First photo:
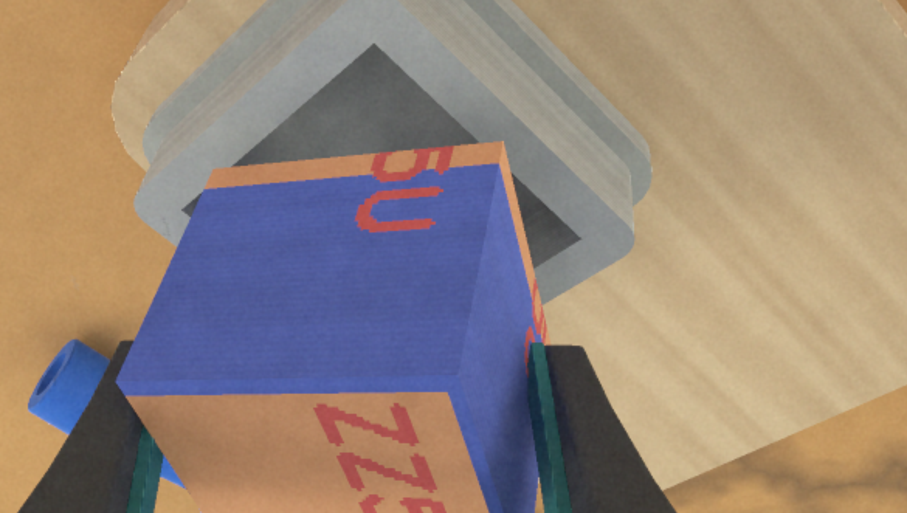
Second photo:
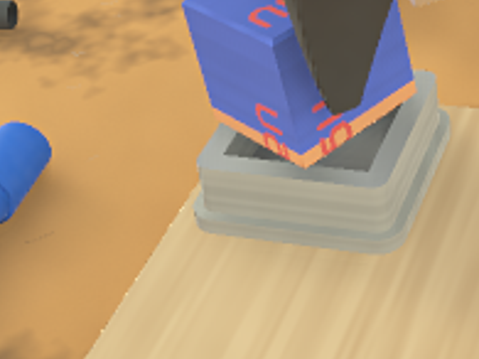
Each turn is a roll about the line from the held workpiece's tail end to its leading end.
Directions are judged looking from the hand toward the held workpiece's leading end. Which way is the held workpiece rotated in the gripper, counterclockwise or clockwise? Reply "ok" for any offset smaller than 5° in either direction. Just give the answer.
counterclockwise
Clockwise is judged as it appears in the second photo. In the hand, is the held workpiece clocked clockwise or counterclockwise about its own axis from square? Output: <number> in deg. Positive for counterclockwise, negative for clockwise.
+17
